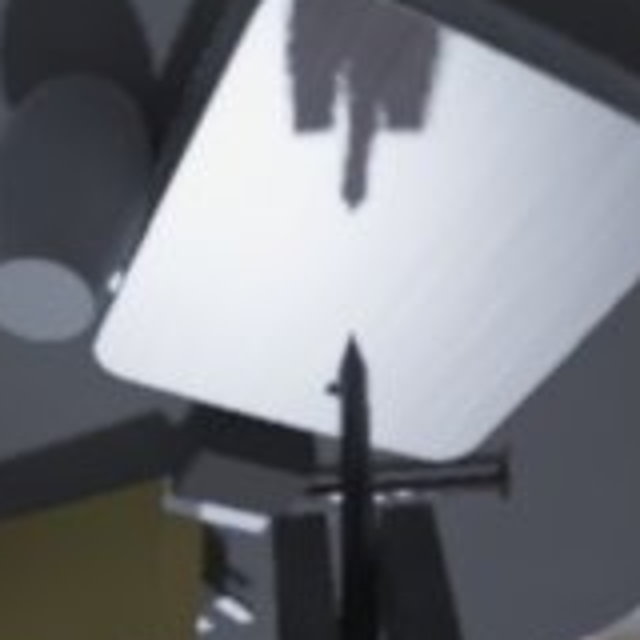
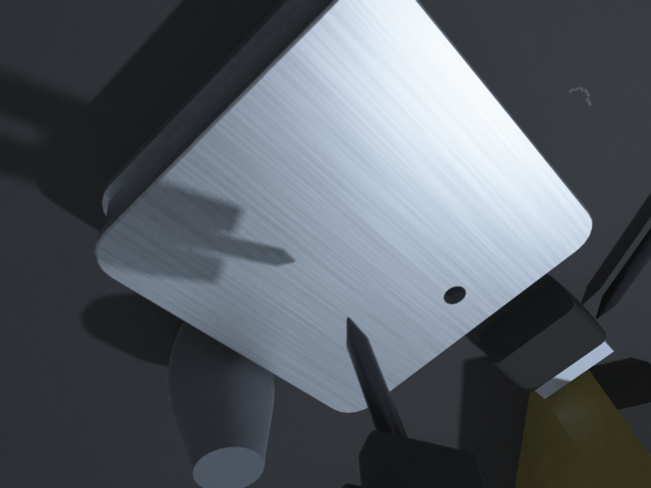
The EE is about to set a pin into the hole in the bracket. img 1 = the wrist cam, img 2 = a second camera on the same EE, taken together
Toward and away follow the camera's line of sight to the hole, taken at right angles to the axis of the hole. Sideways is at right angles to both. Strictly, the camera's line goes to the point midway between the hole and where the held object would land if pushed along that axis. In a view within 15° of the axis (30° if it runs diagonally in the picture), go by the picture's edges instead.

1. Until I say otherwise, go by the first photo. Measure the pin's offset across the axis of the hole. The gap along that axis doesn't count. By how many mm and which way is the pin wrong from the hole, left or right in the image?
2.5 mm right
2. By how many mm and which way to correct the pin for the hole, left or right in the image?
2.5 mm left
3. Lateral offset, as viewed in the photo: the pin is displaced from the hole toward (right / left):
Right
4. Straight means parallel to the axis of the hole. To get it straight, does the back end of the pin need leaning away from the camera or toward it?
Toward the camera
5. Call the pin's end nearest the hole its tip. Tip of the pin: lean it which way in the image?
Left
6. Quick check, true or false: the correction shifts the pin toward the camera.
False
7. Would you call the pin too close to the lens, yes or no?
Yes
